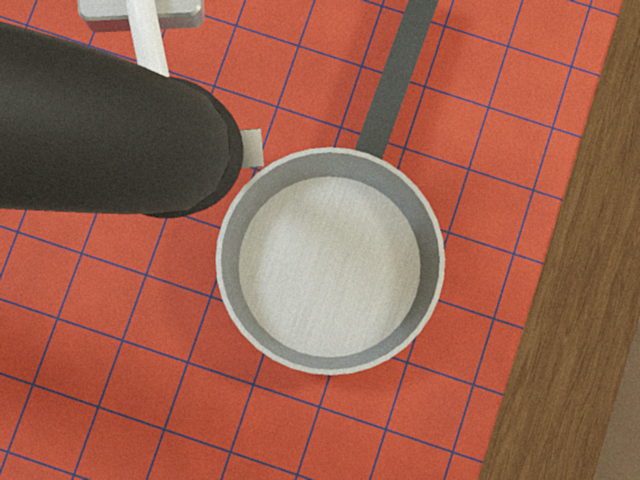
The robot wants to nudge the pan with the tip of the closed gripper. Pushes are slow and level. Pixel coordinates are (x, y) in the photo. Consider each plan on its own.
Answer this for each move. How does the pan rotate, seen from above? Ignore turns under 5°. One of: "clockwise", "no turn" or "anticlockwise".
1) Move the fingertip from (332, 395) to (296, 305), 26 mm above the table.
clockwise
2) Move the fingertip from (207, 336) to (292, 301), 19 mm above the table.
anticlockwise
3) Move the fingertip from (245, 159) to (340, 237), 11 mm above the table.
clockwise
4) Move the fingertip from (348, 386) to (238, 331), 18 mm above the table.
clockwise
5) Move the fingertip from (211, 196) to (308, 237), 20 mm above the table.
no turn
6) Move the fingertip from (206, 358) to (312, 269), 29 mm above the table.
no turn
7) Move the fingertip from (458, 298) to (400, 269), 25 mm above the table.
no turn
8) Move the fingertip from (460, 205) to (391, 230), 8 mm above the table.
no turn
